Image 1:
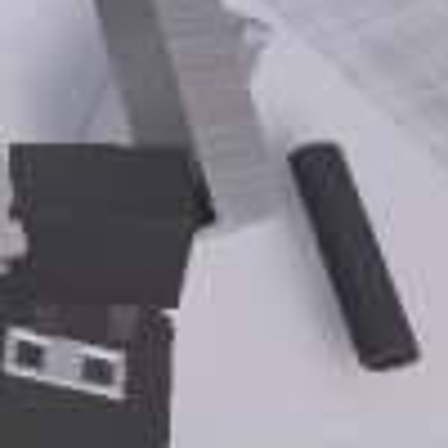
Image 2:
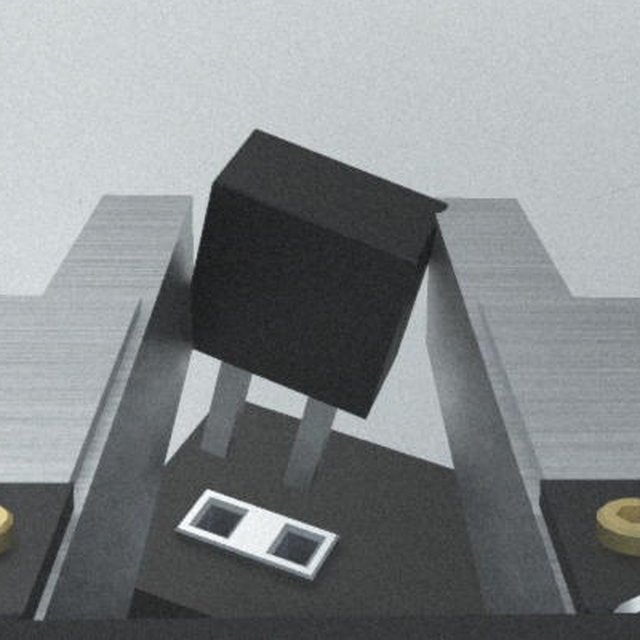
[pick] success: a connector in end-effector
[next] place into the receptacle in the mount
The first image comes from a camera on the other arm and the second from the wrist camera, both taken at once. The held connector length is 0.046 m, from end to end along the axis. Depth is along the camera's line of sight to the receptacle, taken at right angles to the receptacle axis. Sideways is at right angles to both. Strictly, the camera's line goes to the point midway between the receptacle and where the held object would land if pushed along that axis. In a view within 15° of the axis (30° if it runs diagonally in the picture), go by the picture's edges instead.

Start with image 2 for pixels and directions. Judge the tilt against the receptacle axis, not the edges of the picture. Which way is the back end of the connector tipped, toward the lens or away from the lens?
Toward the lens
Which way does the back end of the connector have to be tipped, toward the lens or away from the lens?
Away from the lens
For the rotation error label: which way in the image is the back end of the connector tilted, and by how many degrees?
Right, 10.1°
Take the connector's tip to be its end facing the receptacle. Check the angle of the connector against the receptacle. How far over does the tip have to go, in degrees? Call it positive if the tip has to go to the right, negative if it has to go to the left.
+10.1°
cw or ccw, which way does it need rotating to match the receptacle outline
cw
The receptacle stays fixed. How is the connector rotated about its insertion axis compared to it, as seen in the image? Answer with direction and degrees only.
counterclockwise 5.8 degrees
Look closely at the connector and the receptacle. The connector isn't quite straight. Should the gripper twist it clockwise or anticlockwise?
clockwise
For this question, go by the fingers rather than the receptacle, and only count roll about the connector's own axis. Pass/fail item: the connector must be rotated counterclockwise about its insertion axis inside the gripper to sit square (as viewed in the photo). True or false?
True
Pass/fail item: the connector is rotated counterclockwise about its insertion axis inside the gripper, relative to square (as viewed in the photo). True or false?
False
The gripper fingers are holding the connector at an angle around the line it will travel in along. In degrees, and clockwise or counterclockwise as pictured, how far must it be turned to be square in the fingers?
19.8 degrees, counterclockwise
